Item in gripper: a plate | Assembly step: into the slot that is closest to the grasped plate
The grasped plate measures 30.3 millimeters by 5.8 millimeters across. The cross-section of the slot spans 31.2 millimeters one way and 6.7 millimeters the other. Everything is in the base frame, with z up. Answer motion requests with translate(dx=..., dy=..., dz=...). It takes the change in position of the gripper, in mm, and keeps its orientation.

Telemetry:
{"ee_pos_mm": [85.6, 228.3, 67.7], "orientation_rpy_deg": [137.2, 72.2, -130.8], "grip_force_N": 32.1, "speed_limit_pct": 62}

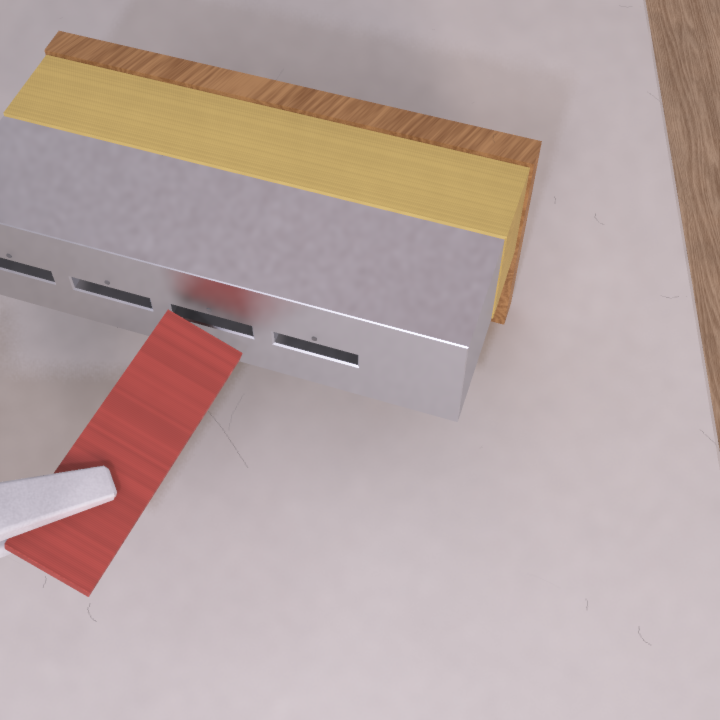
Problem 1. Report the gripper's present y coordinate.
228.3 mm
